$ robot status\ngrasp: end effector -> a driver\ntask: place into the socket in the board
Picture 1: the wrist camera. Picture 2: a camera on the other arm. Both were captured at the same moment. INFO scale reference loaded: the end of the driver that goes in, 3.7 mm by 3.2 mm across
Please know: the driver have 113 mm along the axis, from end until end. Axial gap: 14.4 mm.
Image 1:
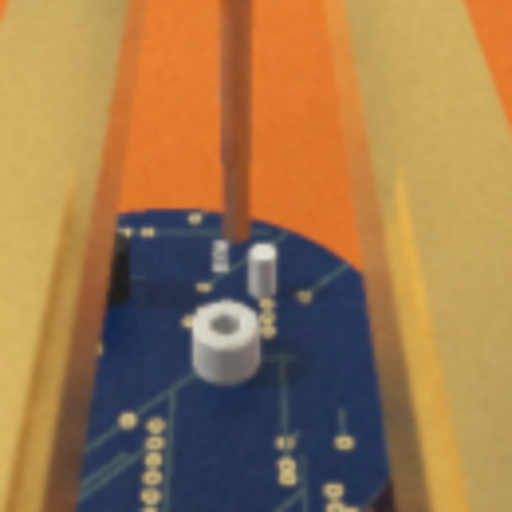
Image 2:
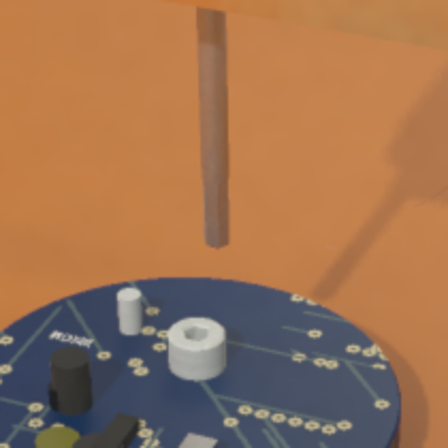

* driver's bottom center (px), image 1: (236, 235)
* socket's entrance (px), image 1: (225, 322)
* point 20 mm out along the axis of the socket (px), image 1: (225, 178)
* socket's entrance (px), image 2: (196, 331)
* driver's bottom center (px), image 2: (216, 242)
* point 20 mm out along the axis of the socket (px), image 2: (192, 206)
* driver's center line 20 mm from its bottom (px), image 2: (213, 106)
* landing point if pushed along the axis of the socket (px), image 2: (219, 331)
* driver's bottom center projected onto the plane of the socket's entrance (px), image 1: (236, 339)

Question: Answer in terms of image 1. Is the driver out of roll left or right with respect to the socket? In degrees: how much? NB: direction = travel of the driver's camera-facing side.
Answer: Can't tell exactly from this view: probably between 11 degrees left and 19 degrees right. I'd look again from closer, or from another side.

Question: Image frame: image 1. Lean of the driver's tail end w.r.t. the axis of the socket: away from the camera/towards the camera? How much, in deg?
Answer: 0 degrees

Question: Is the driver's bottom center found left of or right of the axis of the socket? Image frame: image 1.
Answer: right

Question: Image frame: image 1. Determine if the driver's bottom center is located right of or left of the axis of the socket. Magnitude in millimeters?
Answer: 1.2 mm right

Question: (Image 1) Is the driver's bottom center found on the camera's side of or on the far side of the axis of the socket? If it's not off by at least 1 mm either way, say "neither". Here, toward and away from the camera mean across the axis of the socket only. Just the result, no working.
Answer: camera's side

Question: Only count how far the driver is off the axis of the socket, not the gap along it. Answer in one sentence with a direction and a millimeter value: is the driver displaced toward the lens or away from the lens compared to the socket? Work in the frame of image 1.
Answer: It is displaced 2.9 mm toward the lens.
